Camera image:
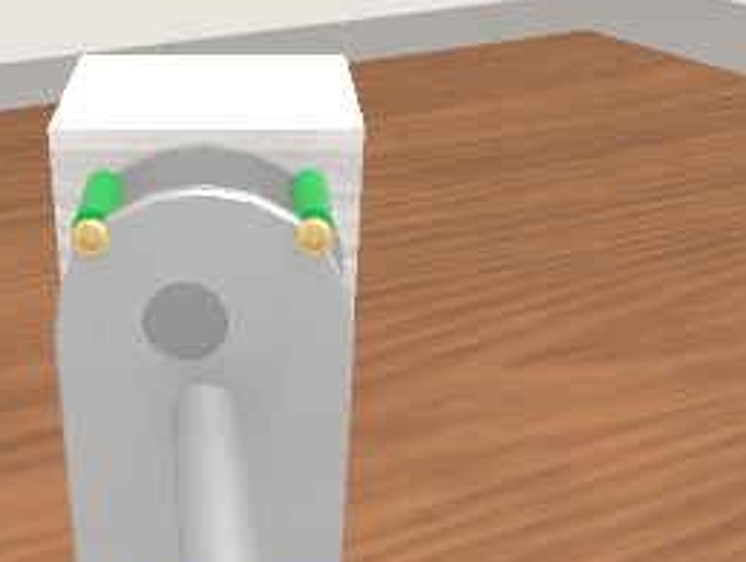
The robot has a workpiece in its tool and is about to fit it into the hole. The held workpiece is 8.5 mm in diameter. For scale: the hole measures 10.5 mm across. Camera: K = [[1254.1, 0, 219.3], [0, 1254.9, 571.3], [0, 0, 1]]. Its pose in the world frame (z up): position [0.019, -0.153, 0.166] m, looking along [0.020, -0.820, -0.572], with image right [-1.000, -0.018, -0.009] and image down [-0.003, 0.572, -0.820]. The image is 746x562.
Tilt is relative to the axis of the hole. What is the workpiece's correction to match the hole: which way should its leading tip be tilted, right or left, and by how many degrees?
Right, 4 degrees
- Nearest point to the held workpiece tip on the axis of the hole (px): (184, 328)
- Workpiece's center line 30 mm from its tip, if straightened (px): (197, 544)
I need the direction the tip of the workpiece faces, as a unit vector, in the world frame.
[0.07, -1.00, 0.00]
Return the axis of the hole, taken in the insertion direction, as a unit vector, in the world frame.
[0.00, -1.00, 0.00]
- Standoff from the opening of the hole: 2 mm
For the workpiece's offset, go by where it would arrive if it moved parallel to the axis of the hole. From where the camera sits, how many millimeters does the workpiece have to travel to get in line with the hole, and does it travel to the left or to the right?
3 mm, to the left
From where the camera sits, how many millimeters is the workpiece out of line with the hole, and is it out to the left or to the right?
3 mm, to the right
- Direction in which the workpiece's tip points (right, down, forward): [-0.05, -0.57, 0.82]
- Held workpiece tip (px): (204, 414)
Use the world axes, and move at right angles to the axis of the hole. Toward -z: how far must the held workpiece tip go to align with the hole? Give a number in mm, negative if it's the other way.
-12
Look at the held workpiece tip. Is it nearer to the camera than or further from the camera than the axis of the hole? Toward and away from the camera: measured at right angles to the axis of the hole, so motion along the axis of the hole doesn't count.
Further
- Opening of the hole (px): (185, 322)
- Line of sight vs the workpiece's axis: 28°
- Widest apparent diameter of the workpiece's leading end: 66 px
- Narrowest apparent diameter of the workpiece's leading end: 58 px
